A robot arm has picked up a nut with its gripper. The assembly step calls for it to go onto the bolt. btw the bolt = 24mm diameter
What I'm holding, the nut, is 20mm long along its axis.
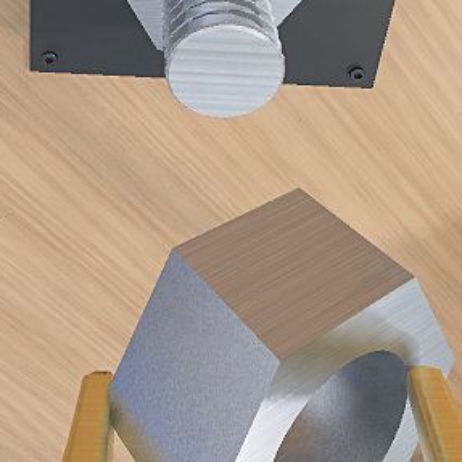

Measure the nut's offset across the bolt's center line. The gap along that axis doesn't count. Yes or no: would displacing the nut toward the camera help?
Yes

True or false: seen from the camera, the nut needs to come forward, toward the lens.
True

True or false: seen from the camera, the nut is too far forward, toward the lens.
False

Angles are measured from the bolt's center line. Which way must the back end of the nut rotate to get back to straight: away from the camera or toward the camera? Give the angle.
Away from the camera, 6°

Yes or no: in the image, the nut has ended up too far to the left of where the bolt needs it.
Yes

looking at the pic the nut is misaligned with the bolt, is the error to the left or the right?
to the left

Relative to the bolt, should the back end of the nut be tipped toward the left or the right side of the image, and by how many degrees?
Toward the left side, 34 degrees

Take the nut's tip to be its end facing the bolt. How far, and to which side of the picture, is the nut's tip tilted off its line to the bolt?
34° to the left
